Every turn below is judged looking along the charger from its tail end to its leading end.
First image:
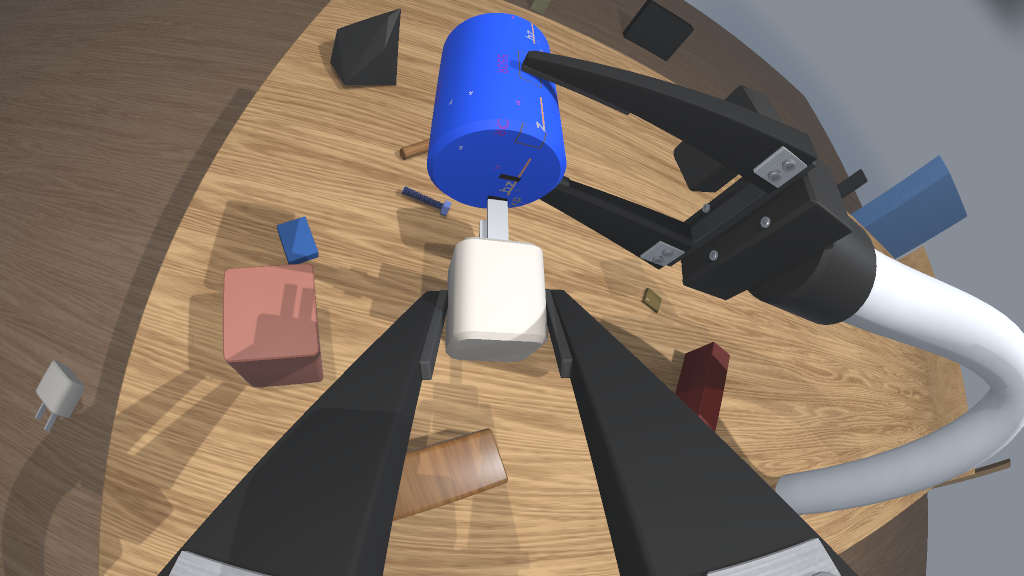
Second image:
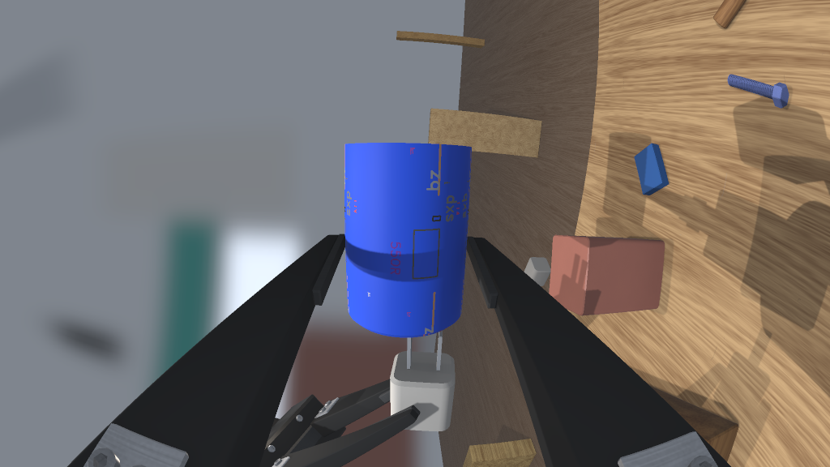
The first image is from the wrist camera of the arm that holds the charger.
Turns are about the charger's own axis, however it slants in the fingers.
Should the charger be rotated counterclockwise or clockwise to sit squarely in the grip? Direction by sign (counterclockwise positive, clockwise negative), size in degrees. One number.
+13
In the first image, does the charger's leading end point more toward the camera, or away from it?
away
